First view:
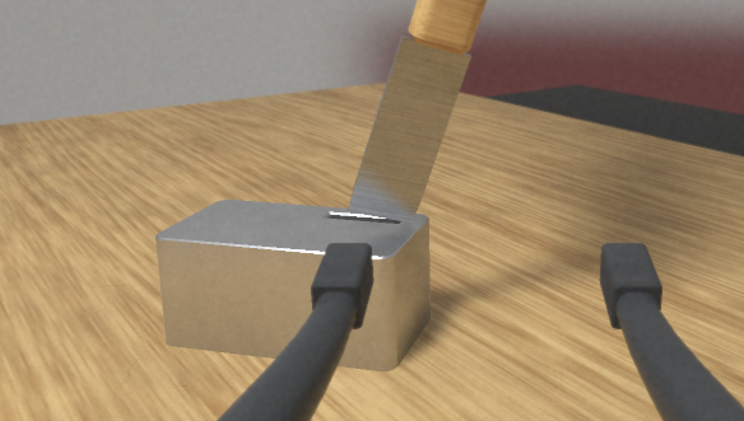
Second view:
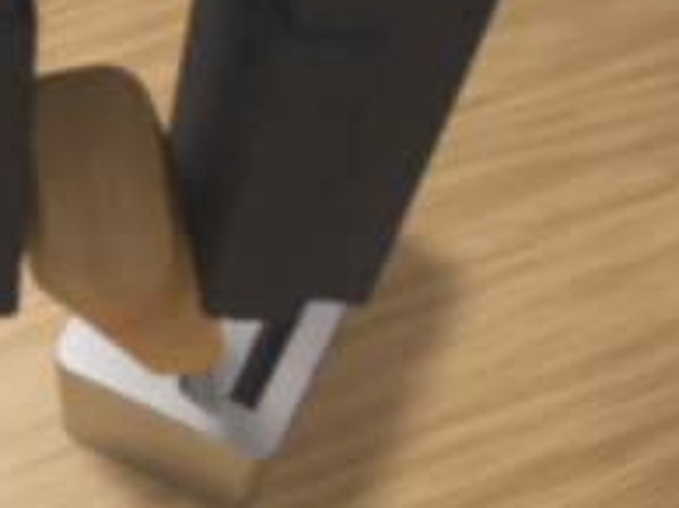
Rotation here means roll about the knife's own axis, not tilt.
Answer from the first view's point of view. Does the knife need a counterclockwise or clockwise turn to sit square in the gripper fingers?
clockwise

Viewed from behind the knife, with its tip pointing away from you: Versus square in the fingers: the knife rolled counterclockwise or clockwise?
counterclockwise
